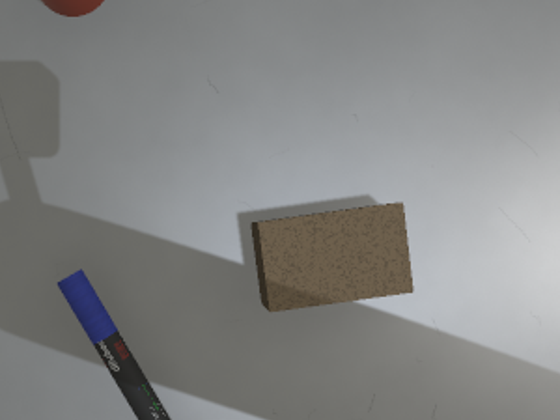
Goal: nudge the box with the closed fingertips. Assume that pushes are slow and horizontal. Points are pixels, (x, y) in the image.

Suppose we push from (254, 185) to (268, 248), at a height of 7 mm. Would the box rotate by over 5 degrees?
Yes.
